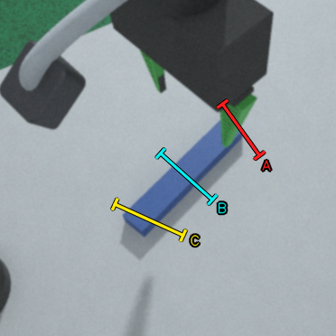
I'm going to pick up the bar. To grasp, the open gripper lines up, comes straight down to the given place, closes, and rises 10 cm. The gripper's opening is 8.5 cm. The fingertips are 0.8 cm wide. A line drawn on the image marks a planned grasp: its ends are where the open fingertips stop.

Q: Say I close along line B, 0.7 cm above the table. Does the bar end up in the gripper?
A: Yes
